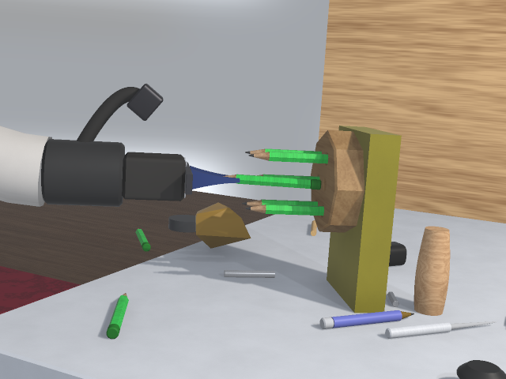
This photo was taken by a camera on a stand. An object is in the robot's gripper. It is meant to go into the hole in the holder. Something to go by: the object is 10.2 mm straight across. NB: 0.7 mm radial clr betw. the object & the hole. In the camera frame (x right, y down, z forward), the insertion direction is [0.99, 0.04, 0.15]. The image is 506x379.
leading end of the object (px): [320, 184]
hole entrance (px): [324, 185]
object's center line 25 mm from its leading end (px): [295, 183]
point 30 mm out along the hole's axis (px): [294, 183]
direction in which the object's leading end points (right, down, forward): [1.00, 0.07, -0.02]
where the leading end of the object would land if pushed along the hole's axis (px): [324, 184]
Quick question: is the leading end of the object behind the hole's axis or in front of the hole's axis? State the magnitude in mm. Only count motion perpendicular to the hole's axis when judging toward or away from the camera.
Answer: Can't tell exactly from this view: somewhere between 13.0 mm in front and 4.0 mm behind. A closer look or another angle would help.
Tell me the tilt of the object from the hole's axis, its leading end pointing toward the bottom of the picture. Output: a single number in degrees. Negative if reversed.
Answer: 1.8
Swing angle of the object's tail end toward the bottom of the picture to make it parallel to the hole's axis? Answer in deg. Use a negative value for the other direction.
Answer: 1.8
